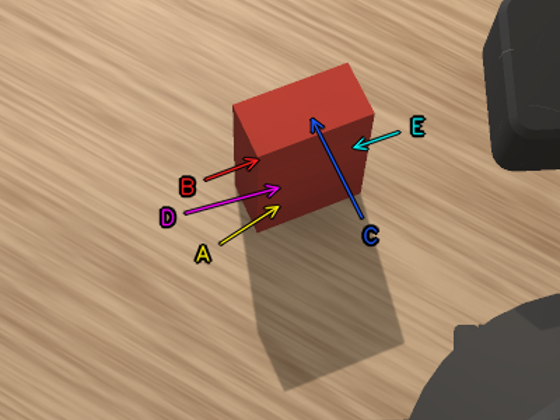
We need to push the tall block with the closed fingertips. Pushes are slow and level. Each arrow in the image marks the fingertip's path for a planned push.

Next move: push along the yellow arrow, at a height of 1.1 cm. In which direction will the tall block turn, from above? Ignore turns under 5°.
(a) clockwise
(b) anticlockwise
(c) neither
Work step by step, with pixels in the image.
The push goes from [220, 243] to [278, 206].
In the image, it goes mostly right.
The center of mass is at [300, 151]. Projected to the push's height, it's at [298, 179].
The push's line passes below the center of mass.
Pushing right, below the center of mass, turns it counterclockwise.
Answer: b
